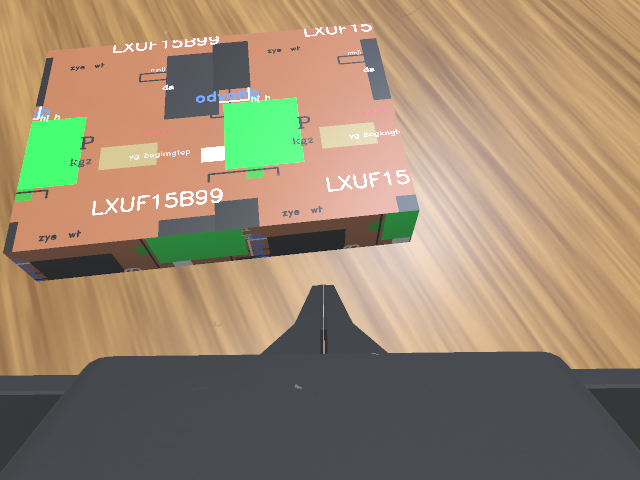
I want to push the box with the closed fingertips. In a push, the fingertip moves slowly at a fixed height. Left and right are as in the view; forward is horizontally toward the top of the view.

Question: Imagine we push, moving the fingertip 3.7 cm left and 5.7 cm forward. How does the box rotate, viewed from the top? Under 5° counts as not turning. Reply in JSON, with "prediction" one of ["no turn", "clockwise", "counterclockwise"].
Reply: {"prediction": "no turn"}
